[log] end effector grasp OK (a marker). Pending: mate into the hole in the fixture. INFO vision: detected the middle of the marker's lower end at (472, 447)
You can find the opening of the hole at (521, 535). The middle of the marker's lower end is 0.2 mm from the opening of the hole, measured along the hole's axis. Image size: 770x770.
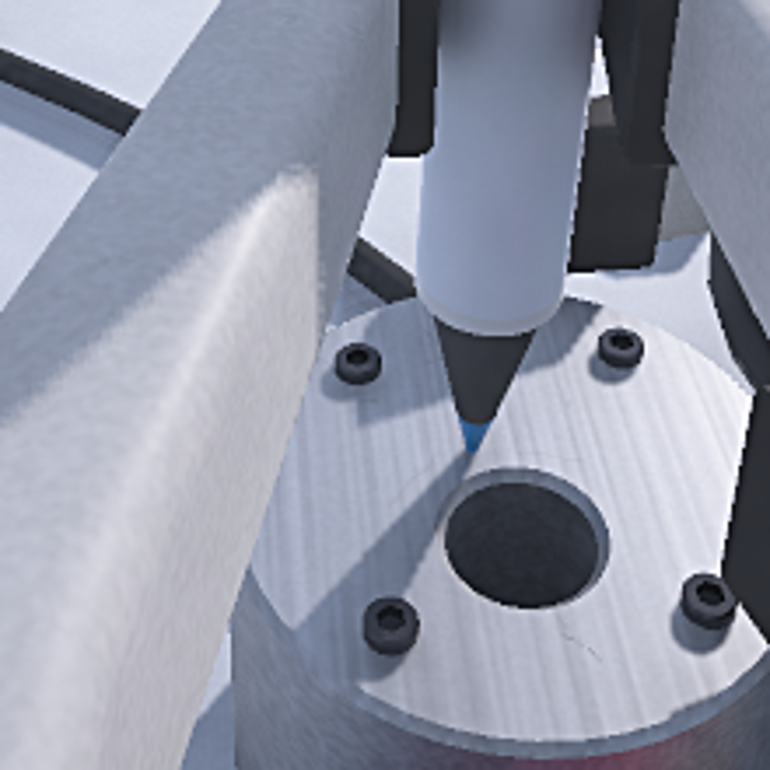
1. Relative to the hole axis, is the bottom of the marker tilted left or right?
left

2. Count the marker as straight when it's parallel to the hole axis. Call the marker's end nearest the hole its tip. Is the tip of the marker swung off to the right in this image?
No.

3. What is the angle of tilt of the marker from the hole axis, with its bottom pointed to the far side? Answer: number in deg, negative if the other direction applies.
2

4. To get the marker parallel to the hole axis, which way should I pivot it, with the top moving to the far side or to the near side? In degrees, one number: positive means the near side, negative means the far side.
-2

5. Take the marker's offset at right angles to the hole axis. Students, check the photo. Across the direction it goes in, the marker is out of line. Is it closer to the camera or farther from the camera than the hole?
Farther

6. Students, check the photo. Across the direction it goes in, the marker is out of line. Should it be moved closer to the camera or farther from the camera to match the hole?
Closer
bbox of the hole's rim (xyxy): [444, 475, 599, 601]
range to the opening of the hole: 16.8 cm
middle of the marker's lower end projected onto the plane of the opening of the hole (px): (472, 448)
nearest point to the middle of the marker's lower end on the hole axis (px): (522, 533)
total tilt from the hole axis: 3°
